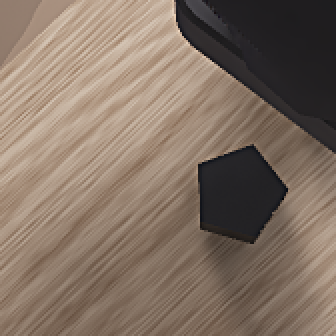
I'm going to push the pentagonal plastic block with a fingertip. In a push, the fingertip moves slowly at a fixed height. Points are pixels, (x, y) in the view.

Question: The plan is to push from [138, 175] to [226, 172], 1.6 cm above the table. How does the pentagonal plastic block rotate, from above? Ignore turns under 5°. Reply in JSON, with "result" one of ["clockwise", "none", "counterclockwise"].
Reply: {"result": "clockwise"}
